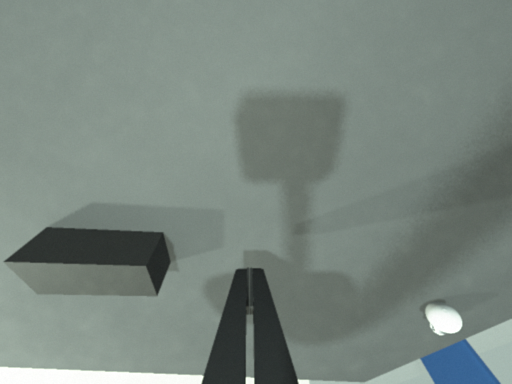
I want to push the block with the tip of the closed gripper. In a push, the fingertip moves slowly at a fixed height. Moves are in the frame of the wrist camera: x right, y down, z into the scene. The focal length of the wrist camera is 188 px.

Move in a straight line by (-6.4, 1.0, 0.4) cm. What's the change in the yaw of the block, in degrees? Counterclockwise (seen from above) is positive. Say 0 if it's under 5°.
-9

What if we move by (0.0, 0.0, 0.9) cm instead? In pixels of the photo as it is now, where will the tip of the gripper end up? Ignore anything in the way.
(250, 265)

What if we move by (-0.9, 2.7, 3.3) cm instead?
(238, 288)

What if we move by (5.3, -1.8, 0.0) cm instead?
(342, 239)

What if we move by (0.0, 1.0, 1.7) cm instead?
(249, 276)

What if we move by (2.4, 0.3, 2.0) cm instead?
(286, 263)

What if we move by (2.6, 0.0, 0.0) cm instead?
(295, 271)

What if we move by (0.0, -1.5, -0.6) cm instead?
(249, 249)
